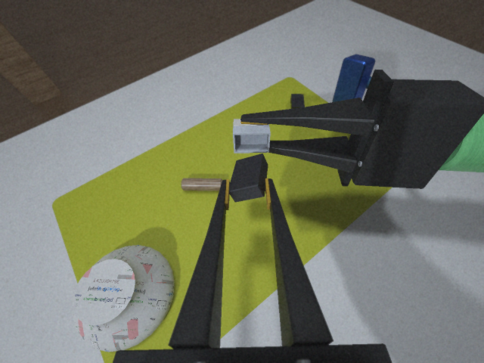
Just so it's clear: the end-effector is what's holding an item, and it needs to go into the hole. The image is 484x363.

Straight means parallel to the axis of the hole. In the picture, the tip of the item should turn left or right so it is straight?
left
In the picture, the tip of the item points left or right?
right
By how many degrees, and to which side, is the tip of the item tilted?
9° to the right
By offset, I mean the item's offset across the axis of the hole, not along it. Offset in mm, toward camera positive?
-5.2 mm
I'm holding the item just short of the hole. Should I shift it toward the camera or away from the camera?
I should shift it toward the camera.
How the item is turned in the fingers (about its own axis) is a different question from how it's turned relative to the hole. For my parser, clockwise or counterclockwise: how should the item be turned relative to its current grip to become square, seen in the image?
clockwise
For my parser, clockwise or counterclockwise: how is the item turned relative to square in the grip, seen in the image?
counterclockwise
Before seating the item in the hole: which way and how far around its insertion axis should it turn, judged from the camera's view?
clockwise 23°
